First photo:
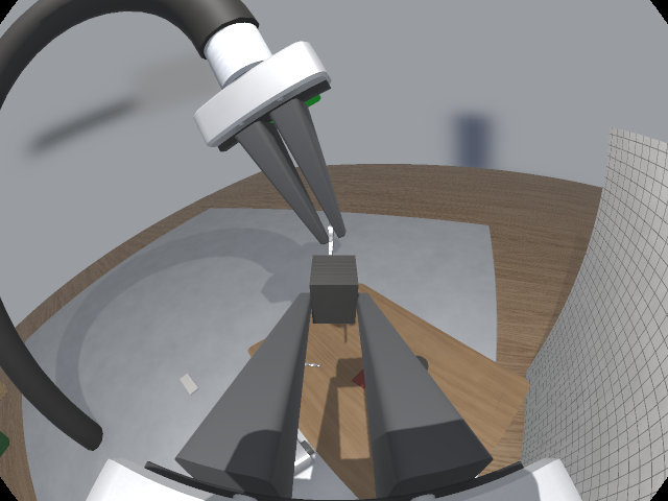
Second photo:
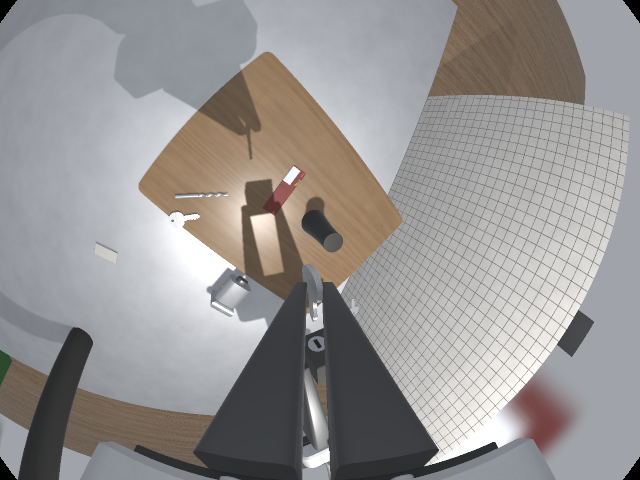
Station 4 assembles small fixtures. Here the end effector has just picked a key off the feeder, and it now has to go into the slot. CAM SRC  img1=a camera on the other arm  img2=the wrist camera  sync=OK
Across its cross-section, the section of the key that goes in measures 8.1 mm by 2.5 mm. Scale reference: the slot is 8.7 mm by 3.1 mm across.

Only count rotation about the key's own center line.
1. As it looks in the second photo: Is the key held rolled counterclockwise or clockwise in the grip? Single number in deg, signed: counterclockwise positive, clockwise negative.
+25
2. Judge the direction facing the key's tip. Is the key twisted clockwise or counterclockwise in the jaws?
clockwise
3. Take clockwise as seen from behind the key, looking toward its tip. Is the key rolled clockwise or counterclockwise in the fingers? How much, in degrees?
counterclockwise, 25°
